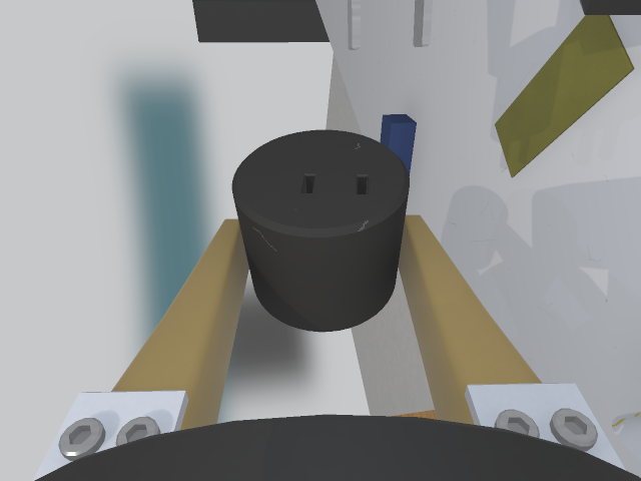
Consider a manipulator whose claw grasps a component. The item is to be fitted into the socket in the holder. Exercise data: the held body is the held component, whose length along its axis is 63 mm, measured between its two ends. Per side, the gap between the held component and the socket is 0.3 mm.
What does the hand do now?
Tilt the component's back end 2° right and 20° towards the camera, pivoting on its tip. Twist it 8° clockwise, as seen from its back end. Shift the component 0.99 cm left and 0.21 cm towards the camera. Then slide it straight in.
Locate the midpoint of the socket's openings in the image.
[335, 183]
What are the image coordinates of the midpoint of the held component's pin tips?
[387, 48]
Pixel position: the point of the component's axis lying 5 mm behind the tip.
[388, 18]
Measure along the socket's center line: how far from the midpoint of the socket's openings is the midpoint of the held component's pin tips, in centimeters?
3.00 cm
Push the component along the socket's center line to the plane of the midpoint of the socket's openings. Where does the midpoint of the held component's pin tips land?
[377, 179]
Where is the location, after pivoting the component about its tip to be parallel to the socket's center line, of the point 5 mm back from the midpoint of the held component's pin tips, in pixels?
[389, 19]
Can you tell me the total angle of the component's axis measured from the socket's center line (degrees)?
21°
